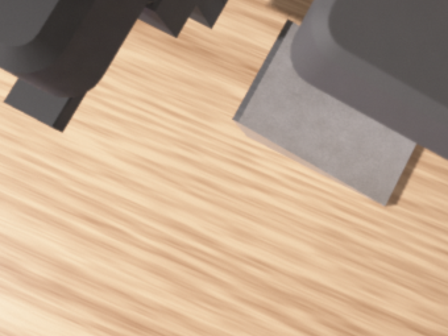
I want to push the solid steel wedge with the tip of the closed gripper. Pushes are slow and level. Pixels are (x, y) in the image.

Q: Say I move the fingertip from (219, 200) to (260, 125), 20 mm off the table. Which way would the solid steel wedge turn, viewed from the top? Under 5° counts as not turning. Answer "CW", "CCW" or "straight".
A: CW
